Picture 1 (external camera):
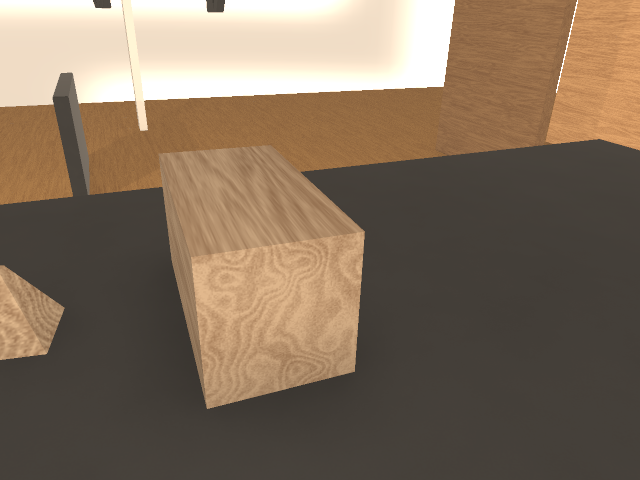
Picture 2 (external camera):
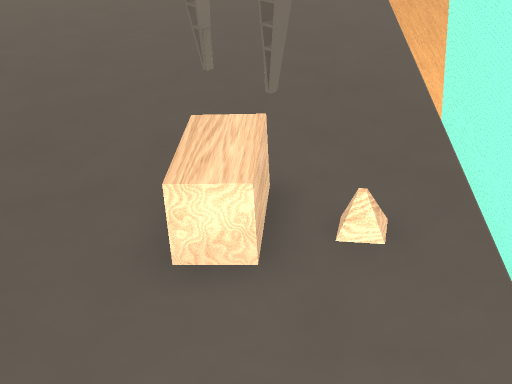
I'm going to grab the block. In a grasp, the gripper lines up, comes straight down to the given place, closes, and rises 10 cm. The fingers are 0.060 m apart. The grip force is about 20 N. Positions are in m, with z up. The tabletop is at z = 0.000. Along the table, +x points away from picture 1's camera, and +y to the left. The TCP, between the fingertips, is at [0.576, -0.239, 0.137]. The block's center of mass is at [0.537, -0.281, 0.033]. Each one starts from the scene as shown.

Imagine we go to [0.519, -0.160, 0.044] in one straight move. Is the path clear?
Yes

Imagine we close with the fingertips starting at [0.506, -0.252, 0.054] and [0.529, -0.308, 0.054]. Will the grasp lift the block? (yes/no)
no

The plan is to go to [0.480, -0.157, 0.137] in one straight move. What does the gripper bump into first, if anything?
Nothing
